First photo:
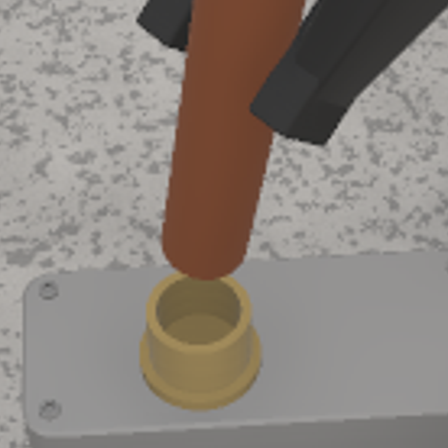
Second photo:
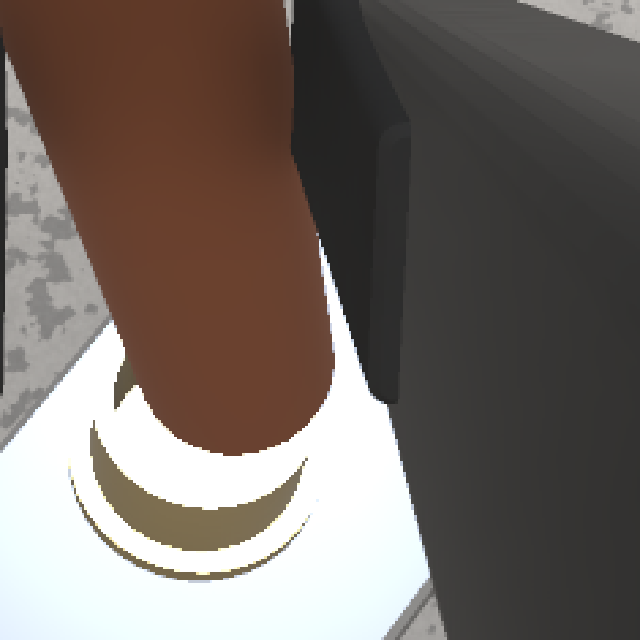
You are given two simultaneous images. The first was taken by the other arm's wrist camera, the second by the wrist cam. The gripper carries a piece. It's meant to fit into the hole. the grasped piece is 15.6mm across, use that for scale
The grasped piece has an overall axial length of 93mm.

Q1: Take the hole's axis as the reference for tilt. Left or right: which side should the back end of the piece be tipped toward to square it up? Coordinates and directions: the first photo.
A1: Left
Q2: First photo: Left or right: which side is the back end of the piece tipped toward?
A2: Right
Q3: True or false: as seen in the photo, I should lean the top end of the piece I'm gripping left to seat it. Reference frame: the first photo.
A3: True
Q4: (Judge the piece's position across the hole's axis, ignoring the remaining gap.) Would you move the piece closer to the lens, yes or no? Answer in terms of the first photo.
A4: Yes
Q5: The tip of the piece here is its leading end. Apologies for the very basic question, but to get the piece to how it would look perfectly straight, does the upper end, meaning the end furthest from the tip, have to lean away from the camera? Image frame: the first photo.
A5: Yes
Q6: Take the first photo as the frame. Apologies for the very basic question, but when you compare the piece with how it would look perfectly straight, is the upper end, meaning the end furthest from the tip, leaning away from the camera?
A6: No
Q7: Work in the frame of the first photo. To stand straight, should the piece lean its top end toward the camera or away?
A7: away
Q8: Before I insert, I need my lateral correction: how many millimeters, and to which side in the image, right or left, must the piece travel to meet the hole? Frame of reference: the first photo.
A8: 1.4 mm, left
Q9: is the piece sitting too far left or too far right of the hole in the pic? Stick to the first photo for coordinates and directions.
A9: too far right
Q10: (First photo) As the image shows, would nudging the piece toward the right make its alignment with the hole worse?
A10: Yes
